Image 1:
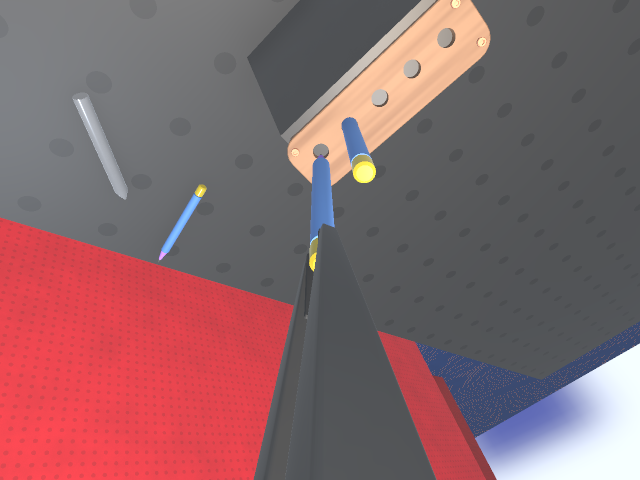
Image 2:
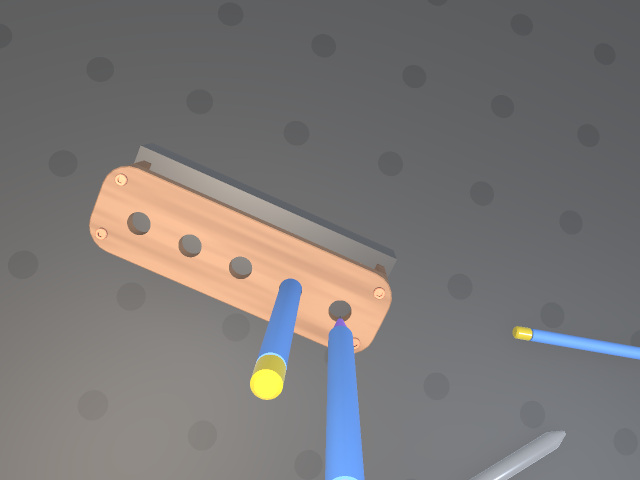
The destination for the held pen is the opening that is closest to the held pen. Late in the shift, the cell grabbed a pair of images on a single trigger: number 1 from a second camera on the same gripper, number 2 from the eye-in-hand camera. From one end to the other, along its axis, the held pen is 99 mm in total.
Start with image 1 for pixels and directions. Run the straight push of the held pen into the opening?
Yes. It's lined up and straight, so guide it straight in.

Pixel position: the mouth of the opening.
(320, 151)

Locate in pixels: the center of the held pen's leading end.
(320, 154)

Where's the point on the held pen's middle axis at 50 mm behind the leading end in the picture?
(321, 194)

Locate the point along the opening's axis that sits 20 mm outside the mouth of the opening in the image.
(321, 164)

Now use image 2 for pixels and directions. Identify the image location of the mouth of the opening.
(340, 311)

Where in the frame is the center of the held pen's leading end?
(340, 316)

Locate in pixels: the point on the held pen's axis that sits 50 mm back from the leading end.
(342, 389)

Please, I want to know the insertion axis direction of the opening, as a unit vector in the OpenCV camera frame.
[0.04, -0.22, 0.97]

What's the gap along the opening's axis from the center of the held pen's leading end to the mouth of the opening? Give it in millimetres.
5.0 mm

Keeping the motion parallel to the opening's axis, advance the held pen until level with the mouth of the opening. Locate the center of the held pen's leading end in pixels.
(339, 311)

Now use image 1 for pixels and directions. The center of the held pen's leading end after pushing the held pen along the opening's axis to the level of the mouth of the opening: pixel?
(320, 151)
